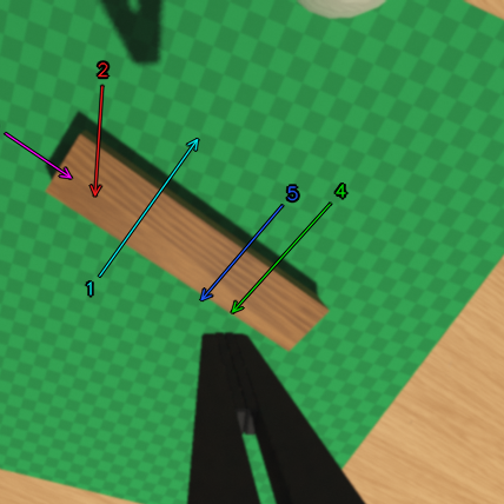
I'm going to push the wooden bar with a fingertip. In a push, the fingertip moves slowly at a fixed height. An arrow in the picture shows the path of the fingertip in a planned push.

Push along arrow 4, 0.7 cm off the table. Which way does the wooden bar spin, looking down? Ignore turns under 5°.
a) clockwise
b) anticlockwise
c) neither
a
